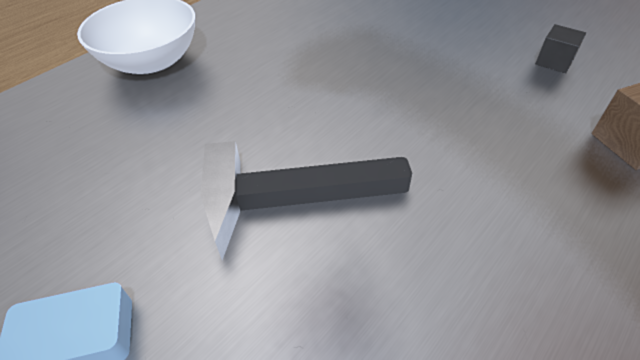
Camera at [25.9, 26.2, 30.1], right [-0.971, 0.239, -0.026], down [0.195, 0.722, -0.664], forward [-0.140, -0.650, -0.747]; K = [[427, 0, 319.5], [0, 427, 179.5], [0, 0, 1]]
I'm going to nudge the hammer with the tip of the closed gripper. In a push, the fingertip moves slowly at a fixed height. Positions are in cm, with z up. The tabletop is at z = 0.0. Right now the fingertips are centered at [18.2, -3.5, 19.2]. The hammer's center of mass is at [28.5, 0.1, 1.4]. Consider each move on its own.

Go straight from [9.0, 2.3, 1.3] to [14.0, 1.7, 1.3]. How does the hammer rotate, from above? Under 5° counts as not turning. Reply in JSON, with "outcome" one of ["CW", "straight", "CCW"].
{"outcome": "straight"}

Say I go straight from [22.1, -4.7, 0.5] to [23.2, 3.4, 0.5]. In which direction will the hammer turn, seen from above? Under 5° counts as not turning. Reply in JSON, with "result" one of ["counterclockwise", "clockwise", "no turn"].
{"result": "clockwise"}

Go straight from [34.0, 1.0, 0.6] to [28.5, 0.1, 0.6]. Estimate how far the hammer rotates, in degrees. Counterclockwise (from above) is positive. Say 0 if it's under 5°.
0
